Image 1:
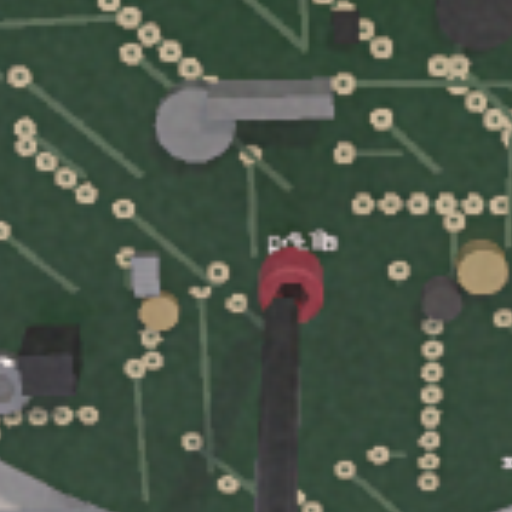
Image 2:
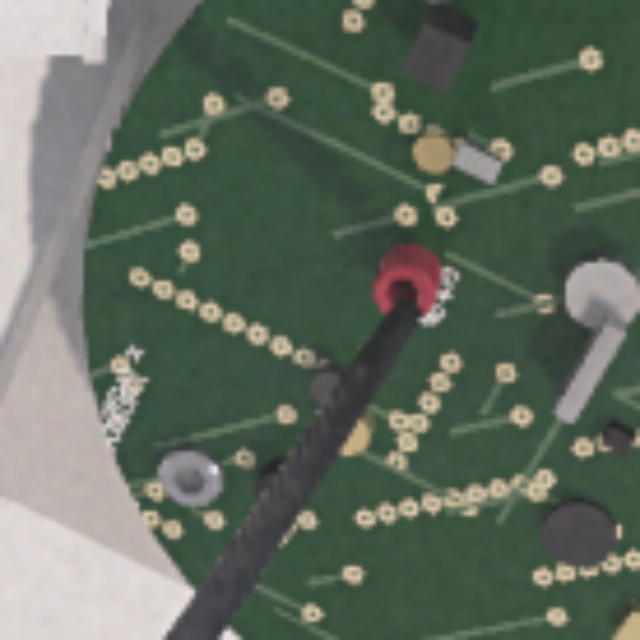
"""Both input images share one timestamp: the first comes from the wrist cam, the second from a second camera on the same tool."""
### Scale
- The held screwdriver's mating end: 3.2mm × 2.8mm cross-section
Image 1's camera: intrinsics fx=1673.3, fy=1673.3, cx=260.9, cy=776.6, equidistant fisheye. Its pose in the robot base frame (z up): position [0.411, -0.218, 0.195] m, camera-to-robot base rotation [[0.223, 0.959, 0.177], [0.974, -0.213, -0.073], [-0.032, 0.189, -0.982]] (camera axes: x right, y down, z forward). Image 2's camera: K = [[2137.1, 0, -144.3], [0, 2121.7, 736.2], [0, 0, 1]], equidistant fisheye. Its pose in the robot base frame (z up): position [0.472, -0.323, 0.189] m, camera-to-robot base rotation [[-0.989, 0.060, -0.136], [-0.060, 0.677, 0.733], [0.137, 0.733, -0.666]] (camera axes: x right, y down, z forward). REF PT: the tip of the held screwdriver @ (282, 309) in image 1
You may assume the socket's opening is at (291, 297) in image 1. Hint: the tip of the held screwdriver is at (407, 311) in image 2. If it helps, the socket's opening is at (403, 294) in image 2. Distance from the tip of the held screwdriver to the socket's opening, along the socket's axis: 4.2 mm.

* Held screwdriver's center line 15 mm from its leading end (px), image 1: (279, 405)
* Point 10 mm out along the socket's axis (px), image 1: (290, 347)
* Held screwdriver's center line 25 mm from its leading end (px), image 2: (330, 429)
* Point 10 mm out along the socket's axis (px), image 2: (384, 342)
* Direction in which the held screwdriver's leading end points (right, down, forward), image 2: [0.45, -0.54, 0.71]
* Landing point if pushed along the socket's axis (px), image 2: (414, 291)
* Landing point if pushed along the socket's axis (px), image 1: (282, 289)
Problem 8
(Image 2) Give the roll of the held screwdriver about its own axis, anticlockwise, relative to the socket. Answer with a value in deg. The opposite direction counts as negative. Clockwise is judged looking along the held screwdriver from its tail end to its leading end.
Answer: -3
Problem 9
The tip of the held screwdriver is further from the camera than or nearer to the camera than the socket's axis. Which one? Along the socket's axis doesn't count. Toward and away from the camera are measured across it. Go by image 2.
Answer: Nearer
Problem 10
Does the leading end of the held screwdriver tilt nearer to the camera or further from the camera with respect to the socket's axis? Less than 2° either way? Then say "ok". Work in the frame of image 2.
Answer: ok
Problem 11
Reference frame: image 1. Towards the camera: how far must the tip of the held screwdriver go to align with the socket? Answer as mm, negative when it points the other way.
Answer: -0.8
